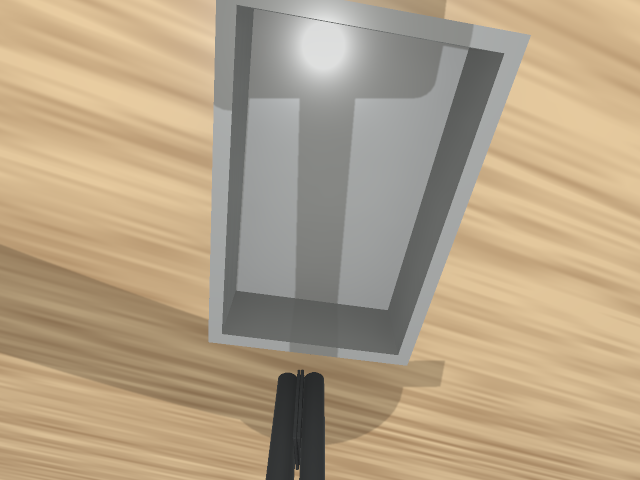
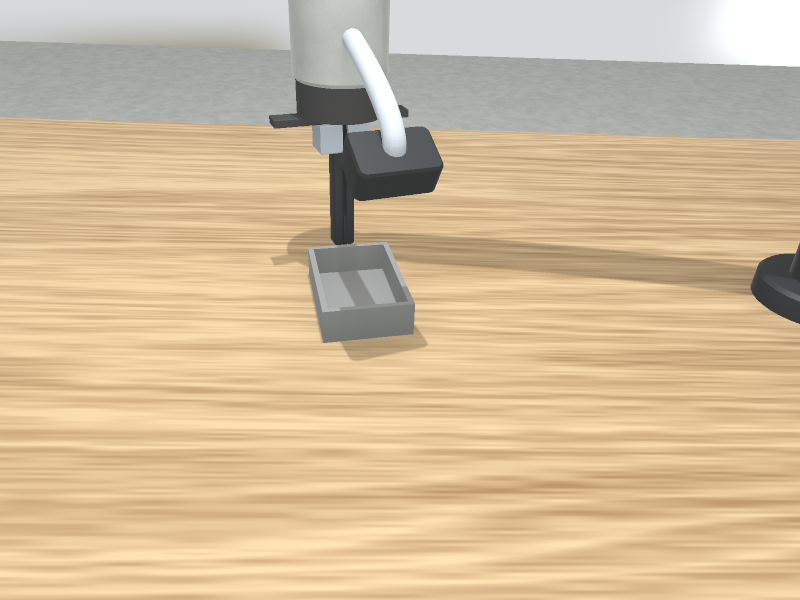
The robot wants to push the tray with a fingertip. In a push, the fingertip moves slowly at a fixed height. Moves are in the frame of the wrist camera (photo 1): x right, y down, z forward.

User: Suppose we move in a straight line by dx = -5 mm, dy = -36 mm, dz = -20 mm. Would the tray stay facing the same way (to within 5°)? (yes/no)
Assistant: no

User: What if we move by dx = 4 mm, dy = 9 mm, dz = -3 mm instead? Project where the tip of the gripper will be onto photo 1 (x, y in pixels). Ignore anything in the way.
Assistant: (313, 412)
